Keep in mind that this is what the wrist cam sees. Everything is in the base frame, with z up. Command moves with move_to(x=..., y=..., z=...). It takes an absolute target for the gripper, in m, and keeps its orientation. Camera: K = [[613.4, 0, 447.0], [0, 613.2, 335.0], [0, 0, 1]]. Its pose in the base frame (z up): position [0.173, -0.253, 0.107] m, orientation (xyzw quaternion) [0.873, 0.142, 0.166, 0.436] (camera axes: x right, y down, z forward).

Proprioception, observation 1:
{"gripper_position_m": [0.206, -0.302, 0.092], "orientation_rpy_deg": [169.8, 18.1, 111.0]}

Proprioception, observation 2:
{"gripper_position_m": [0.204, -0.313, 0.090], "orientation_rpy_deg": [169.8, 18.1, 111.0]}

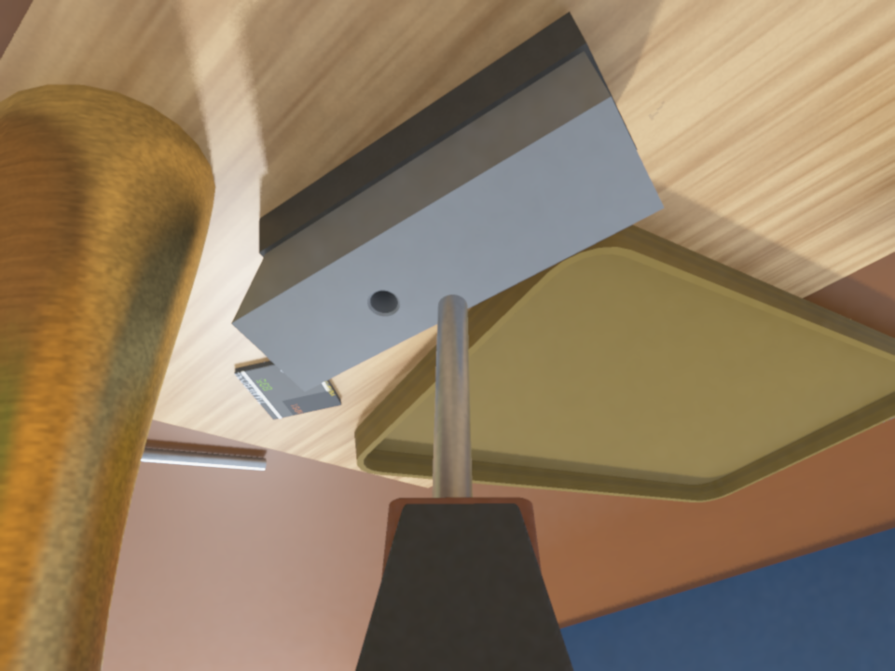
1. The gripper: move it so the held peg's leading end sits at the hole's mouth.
move_to(x=0.198, y=-0.327, z=0.080)
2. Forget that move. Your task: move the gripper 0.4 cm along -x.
move_to(x=0.200, y=-0.313, z=0.090)
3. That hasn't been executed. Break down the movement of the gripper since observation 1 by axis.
[-0.002, -0.011, -0.002]
